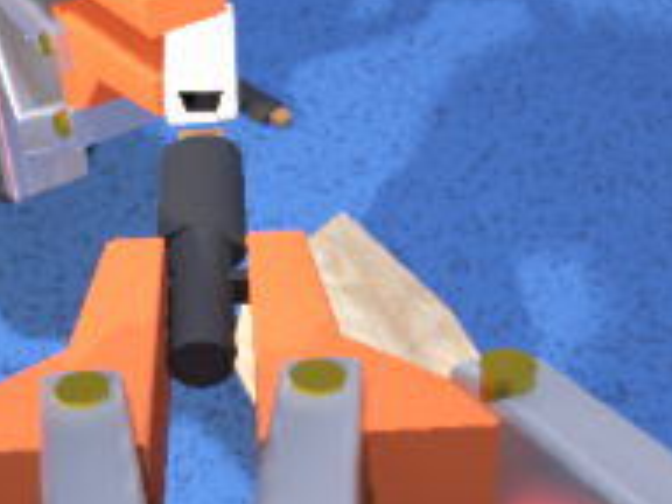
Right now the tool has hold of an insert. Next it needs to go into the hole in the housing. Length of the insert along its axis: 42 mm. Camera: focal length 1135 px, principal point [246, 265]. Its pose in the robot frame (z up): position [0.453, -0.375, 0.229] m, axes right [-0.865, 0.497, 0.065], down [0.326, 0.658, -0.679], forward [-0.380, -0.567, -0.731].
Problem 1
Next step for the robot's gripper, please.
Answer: It's lined up and straight, so guide it straight in.

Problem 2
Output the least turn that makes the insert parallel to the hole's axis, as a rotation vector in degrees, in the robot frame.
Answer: [0, 0, 0]

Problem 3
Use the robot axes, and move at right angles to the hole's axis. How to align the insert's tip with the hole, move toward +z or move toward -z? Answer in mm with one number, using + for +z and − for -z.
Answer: 0

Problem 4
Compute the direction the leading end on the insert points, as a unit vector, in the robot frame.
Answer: [-0.47, -0.86, -0.17]

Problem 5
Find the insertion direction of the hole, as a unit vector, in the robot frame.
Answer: [-0.47, -0.86, -0.17]

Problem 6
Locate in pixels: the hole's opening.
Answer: [201, 102]

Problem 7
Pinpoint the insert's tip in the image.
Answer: [202, 138]

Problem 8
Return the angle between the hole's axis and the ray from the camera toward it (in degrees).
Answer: 29

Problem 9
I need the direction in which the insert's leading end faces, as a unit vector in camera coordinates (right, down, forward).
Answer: [-0.03, -0.61, 0.79]

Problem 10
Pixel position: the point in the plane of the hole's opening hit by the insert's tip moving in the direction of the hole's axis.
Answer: [202, 101]

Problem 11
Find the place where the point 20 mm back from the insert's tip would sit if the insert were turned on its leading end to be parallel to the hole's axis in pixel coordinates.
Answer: [201, 229]
